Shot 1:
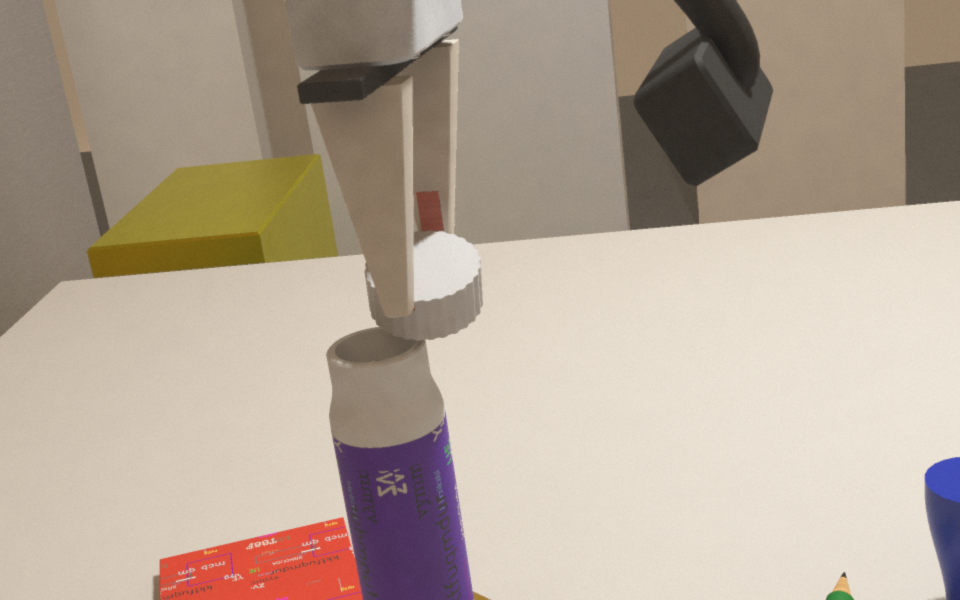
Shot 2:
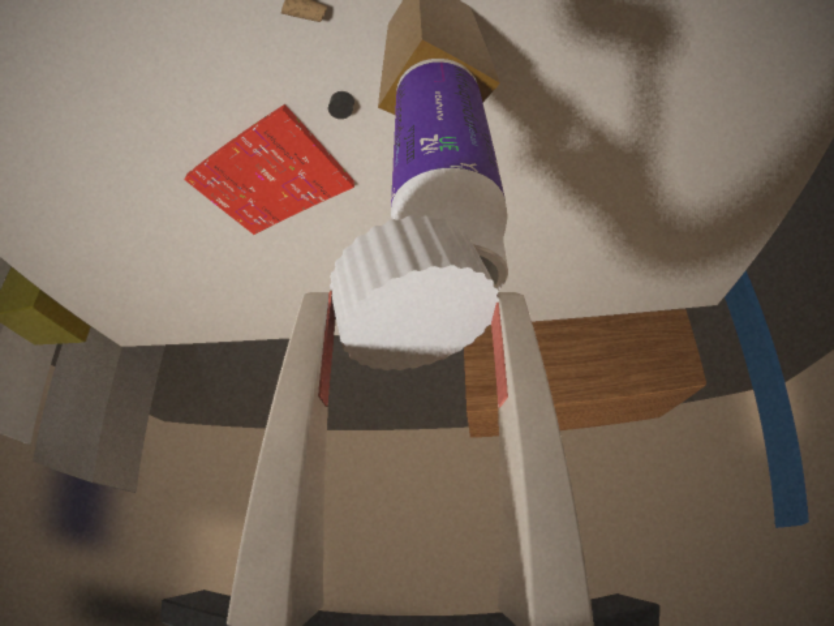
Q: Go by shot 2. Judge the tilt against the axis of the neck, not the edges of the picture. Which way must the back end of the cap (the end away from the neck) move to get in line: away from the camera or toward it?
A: Away from the camera
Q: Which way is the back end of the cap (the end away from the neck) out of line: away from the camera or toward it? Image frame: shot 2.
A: Toward it
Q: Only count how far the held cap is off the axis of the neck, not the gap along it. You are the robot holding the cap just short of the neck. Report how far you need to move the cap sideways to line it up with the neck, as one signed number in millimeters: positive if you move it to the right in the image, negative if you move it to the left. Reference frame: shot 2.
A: +13.9 mm
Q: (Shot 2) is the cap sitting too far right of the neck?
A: no
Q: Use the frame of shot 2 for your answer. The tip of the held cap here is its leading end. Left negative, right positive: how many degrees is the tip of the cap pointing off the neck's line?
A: -16°
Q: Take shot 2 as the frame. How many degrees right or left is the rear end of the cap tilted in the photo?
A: 16° right.
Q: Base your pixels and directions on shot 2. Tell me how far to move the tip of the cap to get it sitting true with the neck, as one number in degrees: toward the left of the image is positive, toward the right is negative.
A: -16°
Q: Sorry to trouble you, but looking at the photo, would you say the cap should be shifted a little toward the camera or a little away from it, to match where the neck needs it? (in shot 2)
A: away
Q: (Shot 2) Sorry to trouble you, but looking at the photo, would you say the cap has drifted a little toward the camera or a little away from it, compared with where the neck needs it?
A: toward
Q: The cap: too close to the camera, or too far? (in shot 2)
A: Too close
